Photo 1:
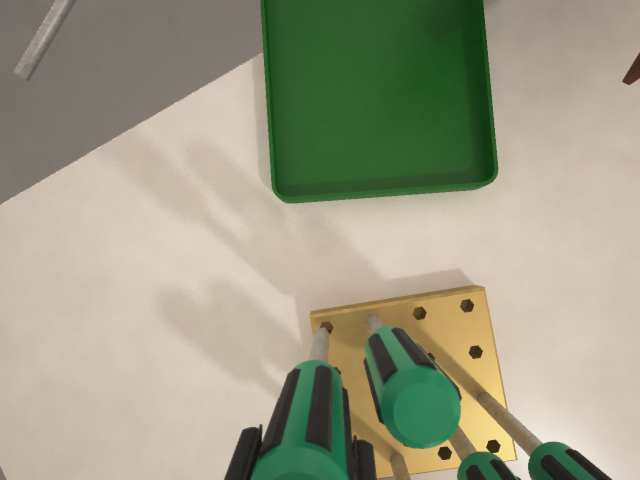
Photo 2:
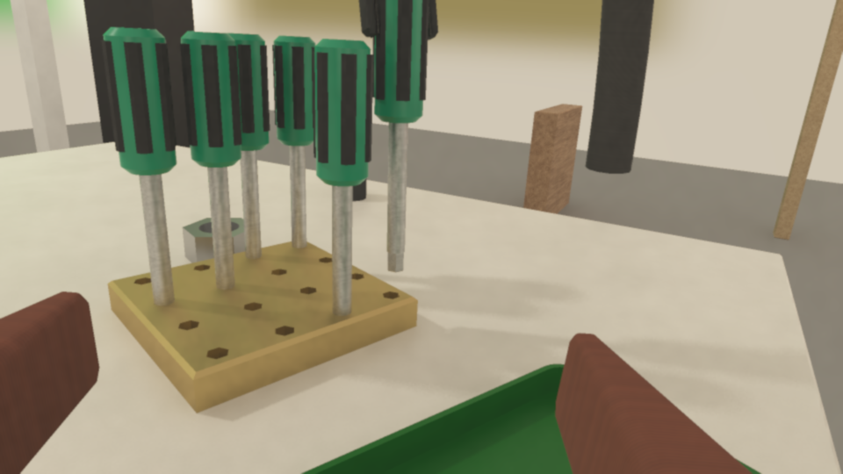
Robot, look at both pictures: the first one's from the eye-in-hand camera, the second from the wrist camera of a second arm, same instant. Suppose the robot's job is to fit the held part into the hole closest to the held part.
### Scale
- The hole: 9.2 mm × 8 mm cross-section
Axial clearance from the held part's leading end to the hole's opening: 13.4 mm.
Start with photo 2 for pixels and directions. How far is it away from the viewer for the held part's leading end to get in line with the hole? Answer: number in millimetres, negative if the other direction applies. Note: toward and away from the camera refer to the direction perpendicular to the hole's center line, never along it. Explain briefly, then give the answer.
Photo 2: tip at (395, 269), hole at (391, 295)
Photo 1: tip at (322, 333), hole at (326, 328)
Let g be the gap along the axis, d the offset away from photo 2's camera, and s the offset to the right in photo 2
s ≈ 1.7 mm
In photo 2 it looks 12.8 mm out along the axis: 0.9 g + 0.43 d = 12.8
In photo 1 it looks 3.8 mm out along the axis: 0.22 g + 0.89 d - 0.4 s = 3.8
Solving: g = 13.4 mm, d = 1.7 mm
=> -1.7

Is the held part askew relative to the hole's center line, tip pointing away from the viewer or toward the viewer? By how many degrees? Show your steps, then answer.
Tip at (395, 269)
50 mm back along its center line: (397, 170)
If it were straight, that would be at (399, 171)
The difference has a component of 0.4 px away from the viewer
At about 0.47 px/mm, that's 0.4 / 0.47 = 0.9 mm
Its tail end leans asin(0.9 / 50) = 1° that way, so its tip points toward the viewer
=> Toward, 1°

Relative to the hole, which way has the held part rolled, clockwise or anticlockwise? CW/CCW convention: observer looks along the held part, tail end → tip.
Clockwise

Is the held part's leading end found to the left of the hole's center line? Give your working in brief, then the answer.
Tip at (395, 269), hole at (391, 295)
Gap along the axis ≈ 13.4 mm
Pushed straight in, it lands at (394, 293)
Its miss has a component of 3.4 px to the right
Scale that way ≈ 1.98 px/mm
Offset = 3.4 / 1.98 = 1.7 mm
=> No

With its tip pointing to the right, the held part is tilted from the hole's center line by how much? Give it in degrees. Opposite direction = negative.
1

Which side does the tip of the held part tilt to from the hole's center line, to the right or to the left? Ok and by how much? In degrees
Right, 1°

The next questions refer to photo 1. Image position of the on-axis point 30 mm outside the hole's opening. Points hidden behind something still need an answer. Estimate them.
(325, 340)

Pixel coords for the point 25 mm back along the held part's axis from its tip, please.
(320, 346)

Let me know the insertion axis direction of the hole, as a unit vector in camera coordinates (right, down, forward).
[0.05, 0.04, 1.00]

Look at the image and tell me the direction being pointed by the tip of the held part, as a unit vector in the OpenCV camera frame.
[0.04, 0.02, 1.00]

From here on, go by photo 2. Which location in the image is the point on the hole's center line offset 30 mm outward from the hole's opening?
(393, 239)

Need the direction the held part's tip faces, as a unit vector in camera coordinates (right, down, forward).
[-0.03, 0.95, 0.31]

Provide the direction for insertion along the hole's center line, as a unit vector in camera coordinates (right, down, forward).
[-0.05, 0.94, 0.33]

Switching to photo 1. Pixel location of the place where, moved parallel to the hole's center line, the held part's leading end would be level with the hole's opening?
(322, 328)
